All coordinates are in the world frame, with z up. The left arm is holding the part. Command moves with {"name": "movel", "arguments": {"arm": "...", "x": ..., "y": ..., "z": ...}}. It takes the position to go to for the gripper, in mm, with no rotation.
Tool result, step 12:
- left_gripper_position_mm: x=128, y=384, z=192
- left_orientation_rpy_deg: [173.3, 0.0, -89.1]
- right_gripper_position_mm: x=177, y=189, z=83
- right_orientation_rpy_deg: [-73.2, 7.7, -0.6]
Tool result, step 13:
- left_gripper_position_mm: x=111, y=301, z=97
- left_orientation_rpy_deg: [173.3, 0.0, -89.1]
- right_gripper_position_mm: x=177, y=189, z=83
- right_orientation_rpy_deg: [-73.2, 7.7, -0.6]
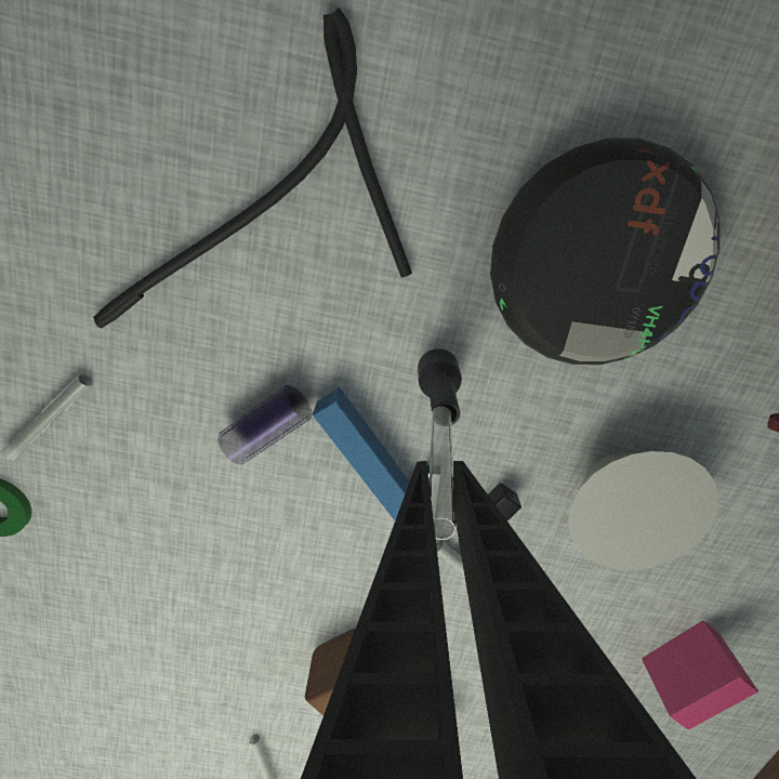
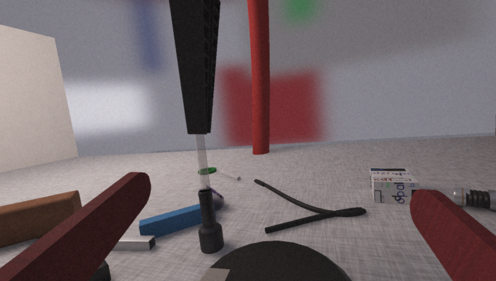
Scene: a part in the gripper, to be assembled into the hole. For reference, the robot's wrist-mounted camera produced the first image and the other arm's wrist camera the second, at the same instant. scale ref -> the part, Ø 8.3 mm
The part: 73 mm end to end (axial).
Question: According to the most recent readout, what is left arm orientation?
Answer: [173.3, 0.0, -89.1]

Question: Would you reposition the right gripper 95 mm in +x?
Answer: {"name": "movel", "arguments": {"arm": "right", "x": 272, "y": 189, "z": 83}}
